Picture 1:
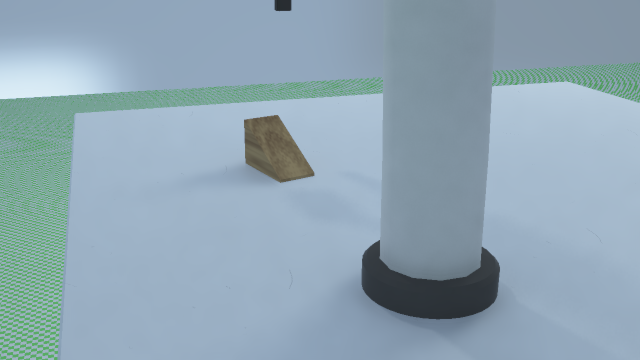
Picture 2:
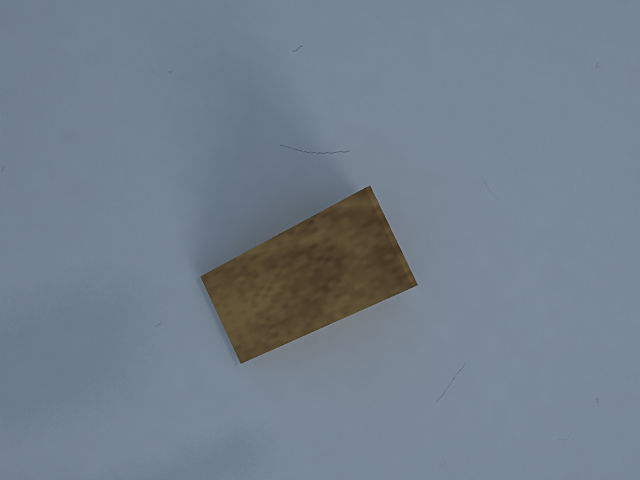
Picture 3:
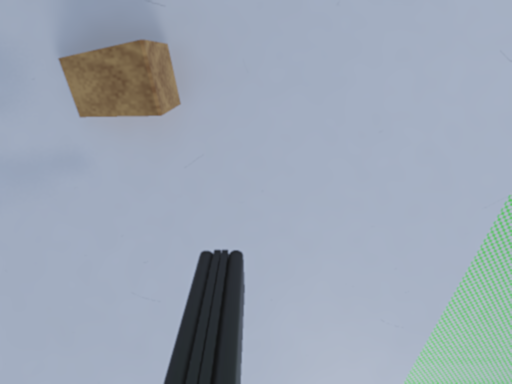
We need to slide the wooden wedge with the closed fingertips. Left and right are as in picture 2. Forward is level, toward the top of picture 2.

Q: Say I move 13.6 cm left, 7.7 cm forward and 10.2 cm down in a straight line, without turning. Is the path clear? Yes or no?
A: Yes
